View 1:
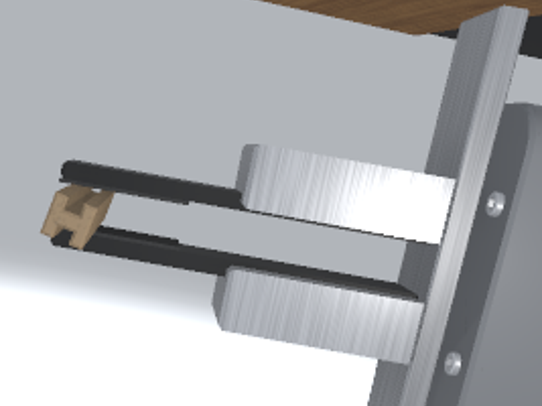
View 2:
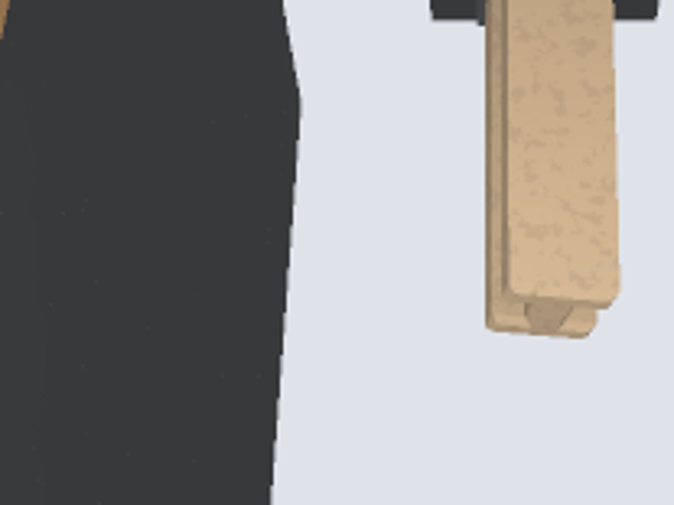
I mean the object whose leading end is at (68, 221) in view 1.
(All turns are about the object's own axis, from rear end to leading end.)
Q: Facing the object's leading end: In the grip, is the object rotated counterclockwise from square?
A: no

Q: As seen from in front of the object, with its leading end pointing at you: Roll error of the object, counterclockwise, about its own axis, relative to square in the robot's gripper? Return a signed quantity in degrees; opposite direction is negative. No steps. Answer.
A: -12

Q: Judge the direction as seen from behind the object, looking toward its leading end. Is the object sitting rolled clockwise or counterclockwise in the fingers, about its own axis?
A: counterclockwise

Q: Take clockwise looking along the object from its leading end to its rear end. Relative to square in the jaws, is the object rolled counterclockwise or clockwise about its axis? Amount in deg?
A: 12° clockwise
